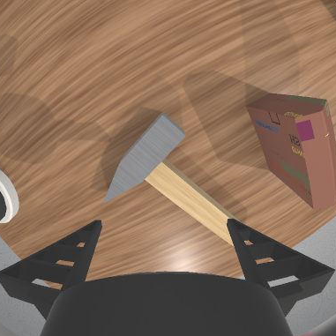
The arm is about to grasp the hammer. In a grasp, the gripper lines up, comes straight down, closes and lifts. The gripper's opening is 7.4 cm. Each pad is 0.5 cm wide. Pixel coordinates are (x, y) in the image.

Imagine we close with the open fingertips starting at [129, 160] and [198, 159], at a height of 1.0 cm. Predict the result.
A finger hits the hammer on the way in.
